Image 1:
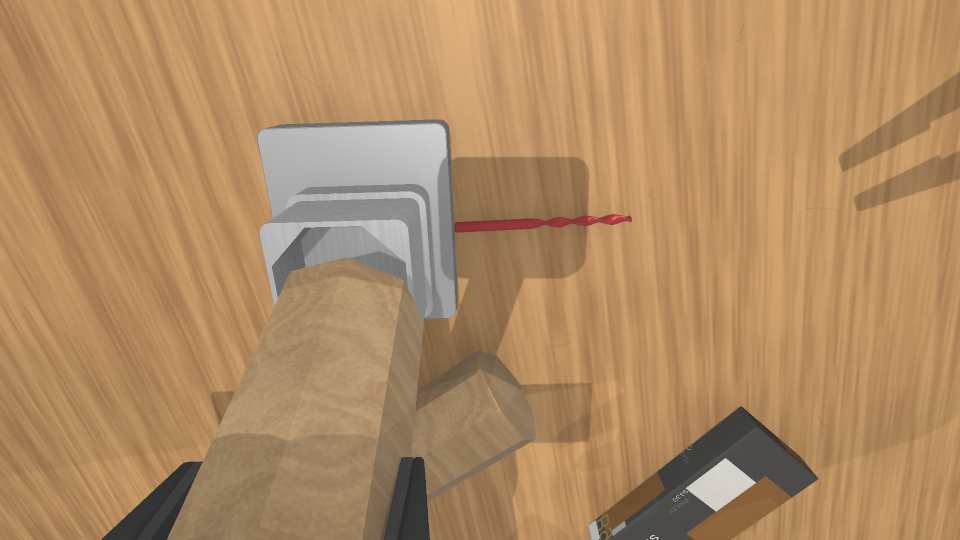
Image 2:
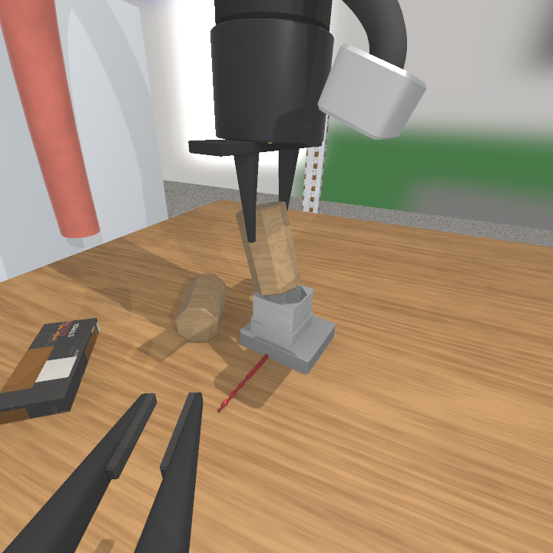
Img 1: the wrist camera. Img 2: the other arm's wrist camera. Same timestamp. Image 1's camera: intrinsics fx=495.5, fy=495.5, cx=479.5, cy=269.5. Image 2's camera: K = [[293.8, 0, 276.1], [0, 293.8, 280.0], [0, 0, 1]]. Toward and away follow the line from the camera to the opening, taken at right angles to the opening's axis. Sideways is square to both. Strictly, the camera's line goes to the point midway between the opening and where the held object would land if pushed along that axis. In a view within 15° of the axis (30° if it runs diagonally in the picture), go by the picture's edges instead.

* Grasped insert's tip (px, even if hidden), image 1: (350, 313)
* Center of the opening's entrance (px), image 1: (342, 290)
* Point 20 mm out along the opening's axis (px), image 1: (319, 324)
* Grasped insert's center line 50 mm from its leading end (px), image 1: (300, 498)
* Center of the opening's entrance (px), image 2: (283, 292)
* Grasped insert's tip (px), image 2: (278, 286)
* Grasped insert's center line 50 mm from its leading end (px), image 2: (264, 227)
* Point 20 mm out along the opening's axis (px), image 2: (285, 270)
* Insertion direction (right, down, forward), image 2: [-0.04, 0.88, 0.48]
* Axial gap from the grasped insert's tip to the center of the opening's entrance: 6.0 mm
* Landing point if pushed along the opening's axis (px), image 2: (277, 292)
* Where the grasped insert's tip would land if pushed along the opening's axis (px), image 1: (356, 303)
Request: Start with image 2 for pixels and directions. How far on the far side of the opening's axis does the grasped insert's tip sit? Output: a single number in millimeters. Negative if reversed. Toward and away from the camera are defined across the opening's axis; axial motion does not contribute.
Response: -0.9
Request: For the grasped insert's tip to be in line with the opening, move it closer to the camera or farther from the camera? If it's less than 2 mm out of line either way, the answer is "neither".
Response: neither
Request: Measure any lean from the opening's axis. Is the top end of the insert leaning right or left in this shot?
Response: Left.
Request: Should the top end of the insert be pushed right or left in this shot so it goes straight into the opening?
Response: Right.
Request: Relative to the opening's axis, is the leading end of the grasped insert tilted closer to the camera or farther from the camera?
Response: Closer
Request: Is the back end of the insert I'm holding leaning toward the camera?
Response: No.
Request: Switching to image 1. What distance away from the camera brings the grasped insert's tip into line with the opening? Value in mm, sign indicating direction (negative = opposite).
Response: -1.5
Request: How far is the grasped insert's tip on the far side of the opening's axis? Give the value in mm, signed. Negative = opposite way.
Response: +1.5
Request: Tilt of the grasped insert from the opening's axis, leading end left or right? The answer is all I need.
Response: Left
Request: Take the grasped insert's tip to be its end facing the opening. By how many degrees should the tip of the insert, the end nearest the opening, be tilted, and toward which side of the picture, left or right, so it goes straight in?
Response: 10° to the right
